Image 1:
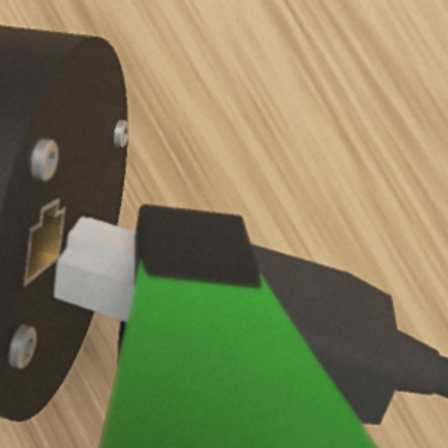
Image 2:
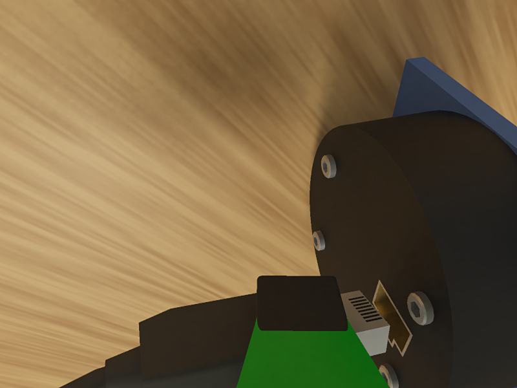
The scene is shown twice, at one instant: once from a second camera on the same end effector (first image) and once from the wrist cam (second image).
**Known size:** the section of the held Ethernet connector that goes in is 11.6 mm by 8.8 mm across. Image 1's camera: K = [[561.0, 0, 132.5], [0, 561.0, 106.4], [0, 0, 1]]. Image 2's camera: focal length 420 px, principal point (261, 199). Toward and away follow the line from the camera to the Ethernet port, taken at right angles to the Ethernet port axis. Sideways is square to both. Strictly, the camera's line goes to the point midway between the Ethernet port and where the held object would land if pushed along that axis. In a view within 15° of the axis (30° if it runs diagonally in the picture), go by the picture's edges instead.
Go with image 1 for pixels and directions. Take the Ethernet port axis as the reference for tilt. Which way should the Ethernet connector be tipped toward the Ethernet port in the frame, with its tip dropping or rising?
dropping

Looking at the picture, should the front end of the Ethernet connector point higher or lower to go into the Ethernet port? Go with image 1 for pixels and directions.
lower

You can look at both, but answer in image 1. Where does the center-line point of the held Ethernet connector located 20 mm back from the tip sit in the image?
(198, 296)

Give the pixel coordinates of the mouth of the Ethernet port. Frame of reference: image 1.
(45, 244)

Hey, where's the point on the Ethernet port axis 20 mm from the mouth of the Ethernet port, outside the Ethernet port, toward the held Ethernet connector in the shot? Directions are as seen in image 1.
(173, 271)

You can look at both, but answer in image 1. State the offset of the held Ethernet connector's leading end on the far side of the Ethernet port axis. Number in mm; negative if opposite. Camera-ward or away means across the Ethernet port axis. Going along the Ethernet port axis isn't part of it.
+0.4

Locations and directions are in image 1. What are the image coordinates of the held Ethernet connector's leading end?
(70, 255)

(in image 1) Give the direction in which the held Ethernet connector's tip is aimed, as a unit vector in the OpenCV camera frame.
[-0.94, -0.24, 0.23]

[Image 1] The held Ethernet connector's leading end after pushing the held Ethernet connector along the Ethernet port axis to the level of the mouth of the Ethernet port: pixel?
(45, 249)

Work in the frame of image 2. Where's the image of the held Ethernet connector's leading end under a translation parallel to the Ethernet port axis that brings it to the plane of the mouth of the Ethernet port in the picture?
(391, 314)

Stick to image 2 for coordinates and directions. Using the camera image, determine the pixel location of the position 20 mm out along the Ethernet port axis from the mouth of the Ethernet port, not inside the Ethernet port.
(300, 341)

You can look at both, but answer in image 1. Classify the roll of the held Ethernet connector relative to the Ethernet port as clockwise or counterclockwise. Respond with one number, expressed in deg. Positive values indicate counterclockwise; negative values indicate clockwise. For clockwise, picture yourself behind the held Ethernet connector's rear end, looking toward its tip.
+18.4

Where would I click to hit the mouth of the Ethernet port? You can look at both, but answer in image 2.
(390, 317)

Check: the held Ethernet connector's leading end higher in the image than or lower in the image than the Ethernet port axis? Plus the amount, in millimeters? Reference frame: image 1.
lower, 0.8 mm

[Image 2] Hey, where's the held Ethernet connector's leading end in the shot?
(373, 319)

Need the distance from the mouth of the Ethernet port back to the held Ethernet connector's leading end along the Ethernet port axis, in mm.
4.2 mm
